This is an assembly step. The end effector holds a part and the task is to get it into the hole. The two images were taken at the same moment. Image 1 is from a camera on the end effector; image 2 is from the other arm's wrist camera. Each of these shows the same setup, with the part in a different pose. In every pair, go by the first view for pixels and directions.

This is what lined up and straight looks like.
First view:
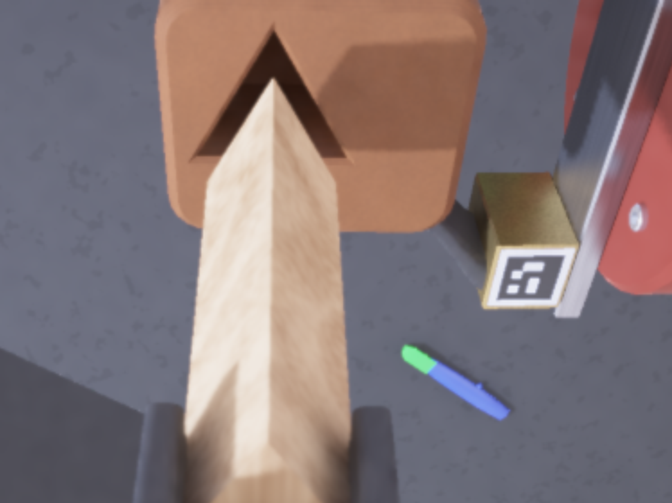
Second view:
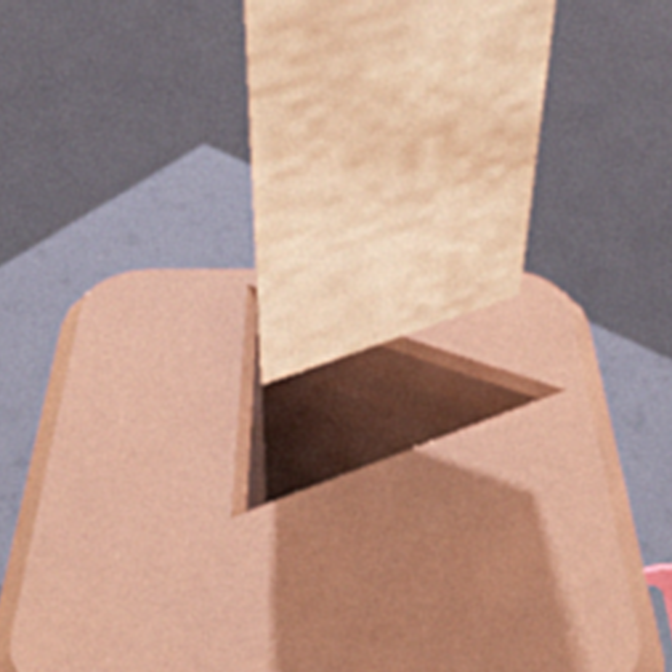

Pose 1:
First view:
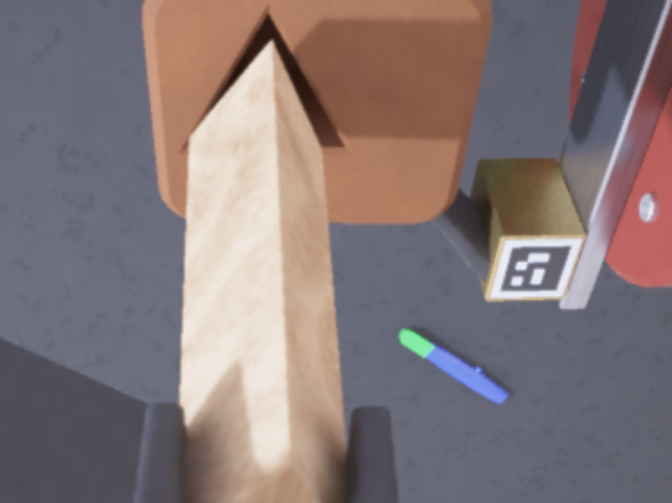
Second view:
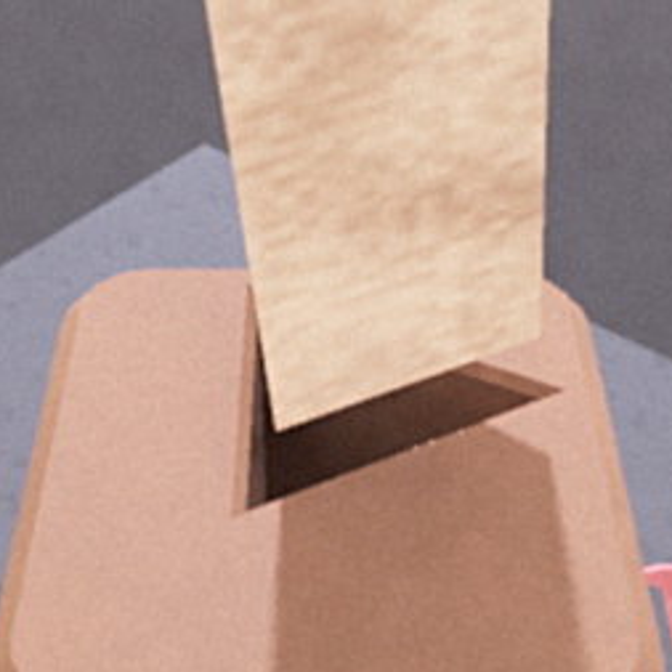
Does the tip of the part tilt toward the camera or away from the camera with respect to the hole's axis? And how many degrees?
toward, 6°
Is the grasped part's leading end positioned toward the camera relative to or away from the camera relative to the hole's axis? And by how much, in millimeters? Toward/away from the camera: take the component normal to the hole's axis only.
toward, 2.1 mm
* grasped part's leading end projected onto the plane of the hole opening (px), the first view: [261, 96]

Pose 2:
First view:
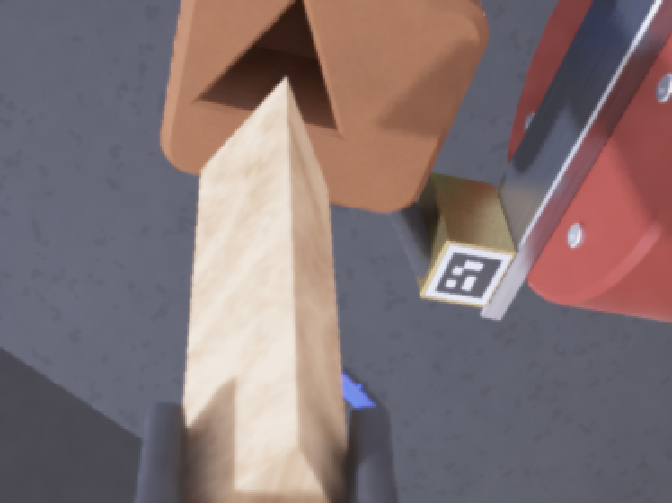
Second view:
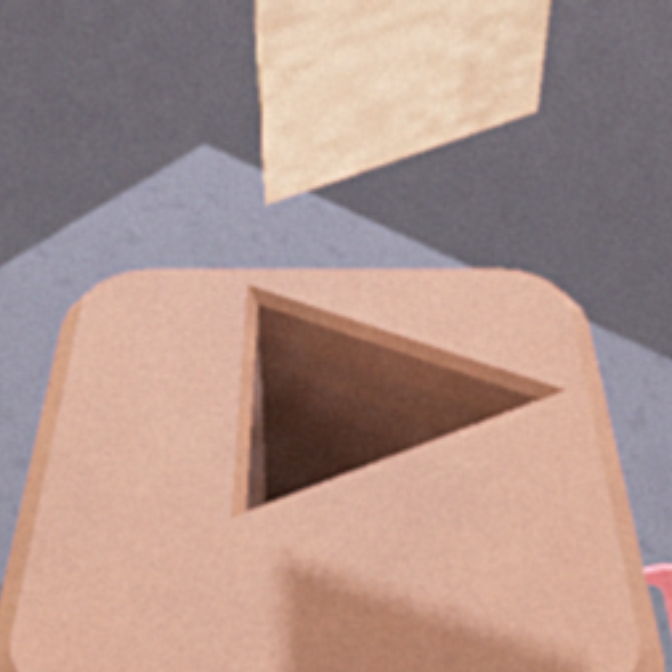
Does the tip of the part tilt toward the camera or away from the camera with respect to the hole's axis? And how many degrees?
0°
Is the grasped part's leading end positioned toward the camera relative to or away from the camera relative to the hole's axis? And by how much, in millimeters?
toward, 0.4 mm
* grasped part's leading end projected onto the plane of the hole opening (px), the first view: [272, 78]

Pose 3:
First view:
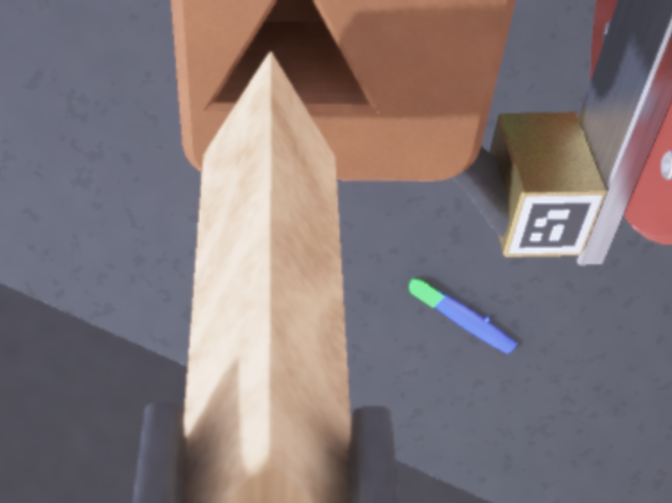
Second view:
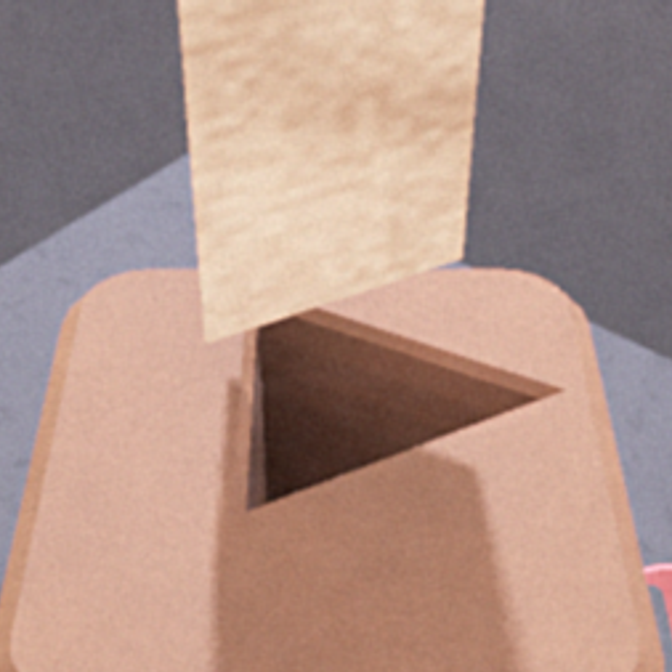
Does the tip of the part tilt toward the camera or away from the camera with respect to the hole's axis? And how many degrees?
0°
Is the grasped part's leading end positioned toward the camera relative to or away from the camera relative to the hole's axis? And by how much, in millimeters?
away, 4.0 mm
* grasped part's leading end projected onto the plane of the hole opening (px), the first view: [270, 87]
